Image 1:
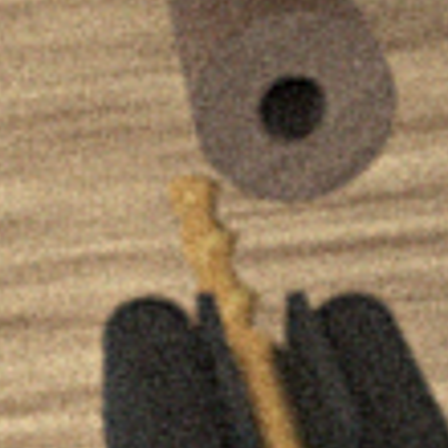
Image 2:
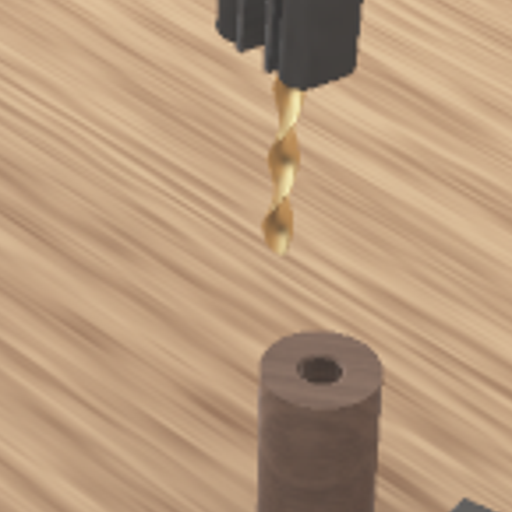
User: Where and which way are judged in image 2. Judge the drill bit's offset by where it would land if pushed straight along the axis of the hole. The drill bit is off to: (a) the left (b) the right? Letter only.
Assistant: a
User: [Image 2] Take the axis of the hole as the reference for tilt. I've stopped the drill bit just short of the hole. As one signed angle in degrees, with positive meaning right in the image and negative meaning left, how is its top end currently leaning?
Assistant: 3°
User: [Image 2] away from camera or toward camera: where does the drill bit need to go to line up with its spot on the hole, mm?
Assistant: toward camera, 7 mm
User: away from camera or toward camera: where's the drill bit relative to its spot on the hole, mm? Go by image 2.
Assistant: away from camera, 7 mm
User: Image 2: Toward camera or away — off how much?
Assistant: 7 mm away from the camera.
